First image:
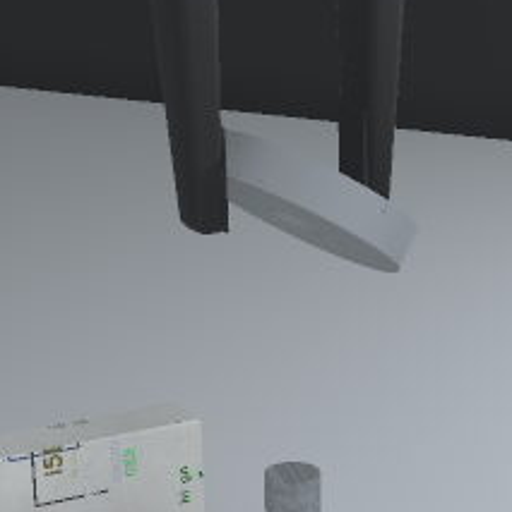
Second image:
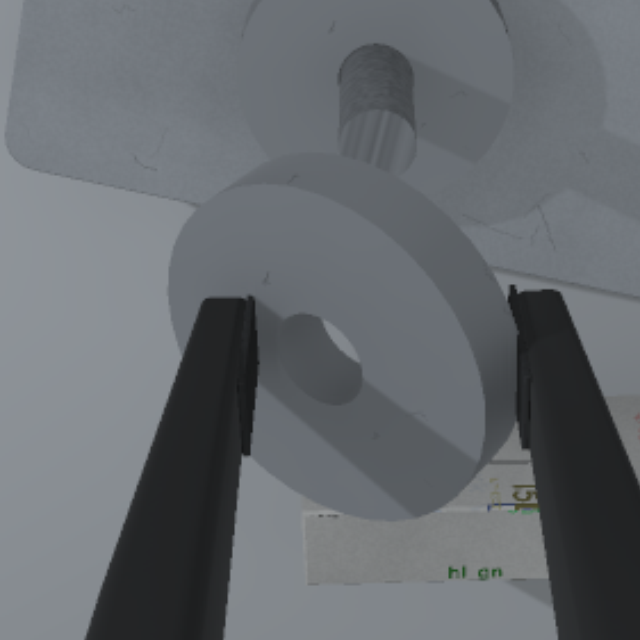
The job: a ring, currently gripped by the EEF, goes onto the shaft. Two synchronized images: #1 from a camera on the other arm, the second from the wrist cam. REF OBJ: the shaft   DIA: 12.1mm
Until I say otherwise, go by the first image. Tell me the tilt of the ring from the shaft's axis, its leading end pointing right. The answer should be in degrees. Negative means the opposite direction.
-28
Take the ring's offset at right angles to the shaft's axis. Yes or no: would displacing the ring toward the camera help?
Yes
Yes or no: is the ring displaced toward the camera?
No
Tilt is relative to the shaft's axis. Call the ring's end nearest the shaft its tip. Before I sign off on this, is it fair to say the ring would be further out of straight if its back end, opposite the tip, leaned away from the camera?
Yes
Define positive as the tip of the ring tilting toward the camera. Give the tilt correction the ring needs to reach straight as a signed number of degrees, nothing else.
-21
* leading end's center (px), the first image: [296, 222]
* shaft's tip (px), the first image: [292, 472]
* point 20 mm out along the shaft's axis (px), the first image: [289, 383]
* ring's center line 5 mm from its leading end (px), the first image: [306, 201]
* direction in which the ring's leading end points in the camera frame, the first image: [-0.45, 0.89, -0.09]
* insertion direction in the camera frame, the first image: [0.05, 0.97, 0.22]
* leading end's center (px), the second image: [361, 323]
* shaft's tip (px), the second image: [377, 146]
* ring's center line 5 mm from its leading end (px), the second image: [339, 342]
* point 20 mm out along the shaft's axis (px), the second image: [379, 203]
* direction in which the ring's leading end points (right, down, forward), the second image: [0.53, -0.48, 0.70]
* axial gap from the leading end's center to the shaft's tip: 55 mm
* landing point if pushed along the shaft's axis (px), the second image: [361, 144]
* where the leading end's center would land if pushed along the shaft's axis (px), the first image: [303, 470]
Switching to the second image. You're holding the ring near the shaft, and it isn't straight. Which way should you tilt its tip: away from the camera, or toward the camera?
away
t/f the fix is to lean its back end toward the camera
true
